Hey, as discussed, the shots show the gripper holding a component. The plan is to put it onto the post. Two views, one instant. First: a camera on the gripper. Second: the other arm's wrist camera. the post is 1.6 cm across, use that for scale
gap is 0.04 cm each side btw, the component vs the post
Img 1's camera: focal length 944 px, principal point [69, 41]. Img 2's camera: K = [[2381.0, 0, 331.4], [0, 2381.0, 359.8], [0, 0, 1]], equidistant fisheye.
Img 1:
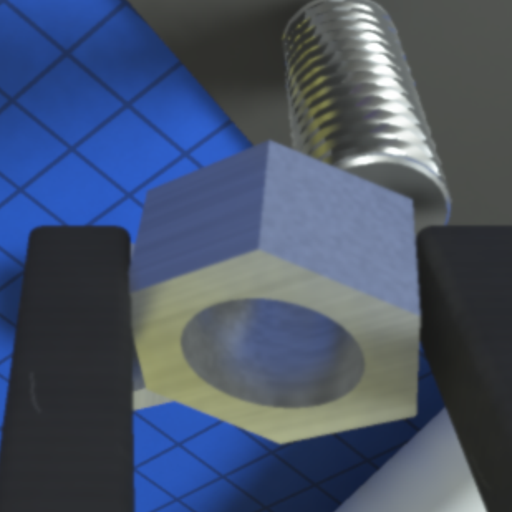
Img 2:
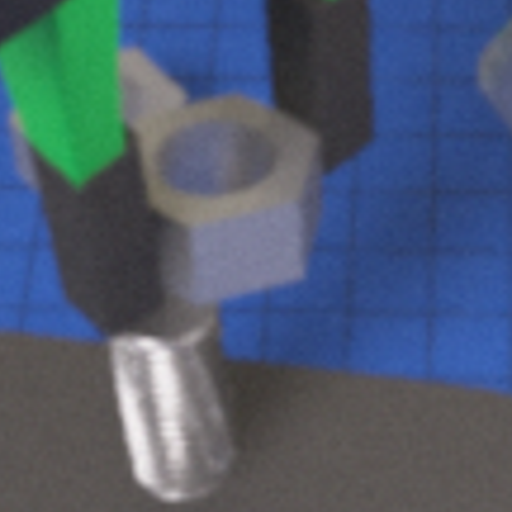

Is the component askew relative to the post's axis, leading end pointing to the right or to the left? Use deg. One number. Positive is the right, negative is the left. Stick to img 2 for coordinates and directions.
-1
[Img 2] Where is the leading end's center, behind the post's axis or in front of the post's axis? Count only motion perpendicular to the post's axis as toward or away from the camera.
behind
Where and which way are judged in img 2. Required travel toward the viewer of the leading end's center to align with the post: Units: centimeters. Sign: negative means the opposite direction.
+0.6
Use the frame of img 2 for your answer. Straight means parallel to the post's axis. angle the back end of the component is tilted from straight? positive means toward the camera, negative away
-9°
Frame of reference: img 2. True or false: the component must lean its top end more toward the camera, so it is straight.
True
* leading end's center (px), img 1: [279, 242]
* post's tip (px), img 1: [376, 214]
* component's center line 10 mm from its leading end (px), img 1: [273, 323]
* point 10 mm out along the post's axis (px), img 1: [390, 283]
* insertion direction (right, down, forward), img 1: [0.13, -0.52, 0.85]
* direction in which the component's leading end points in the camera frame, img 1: [0.23, -0.61, 0.76]
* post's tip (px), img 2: [162, 302]
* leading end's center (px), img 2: [221, 236]
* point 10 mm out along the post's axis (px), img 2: [156, 254]
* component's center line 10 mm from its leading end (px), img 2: [216, 178]
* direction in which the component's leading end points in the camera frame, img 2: [0.03, 0.74, 0.68]
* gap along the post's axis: 0.6 cm
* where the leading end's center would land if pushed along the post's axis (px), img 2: [223, 264]
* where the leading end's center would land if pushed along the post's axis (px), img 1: [276, 205]
